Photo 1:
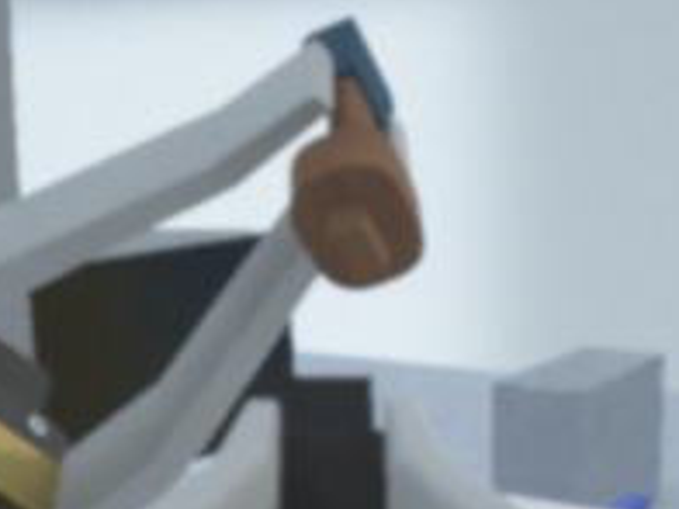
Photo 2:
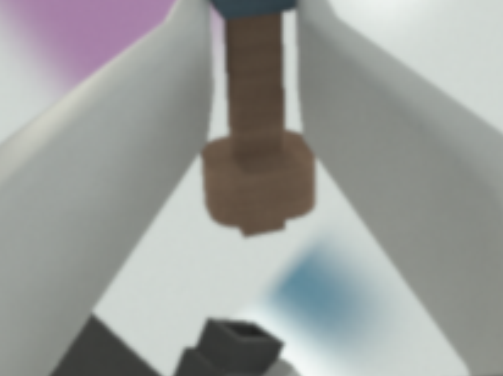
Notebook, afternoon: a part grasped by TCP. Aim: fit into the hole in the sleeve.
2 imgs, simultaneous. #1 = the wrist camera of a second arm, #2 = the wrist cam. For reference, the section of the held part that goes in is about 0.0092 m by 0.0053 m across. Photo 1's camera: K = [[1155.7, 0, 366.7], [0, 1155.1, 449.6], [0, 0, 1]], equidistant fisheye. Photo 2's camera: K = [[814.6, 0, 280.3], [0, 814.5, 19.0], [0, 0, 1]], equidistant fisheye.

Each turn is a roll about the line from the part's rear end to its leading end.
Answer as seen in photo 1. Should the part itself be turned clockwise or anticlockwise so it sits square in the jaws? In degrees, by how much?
Anticlockwise, 17°
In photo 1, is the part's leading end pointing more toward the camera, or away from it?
Toward
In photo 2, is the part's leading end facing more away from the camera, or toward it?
Away
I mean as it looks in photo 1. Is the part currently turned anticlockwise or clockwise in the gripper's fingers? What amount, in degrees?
Clockwise, 17°
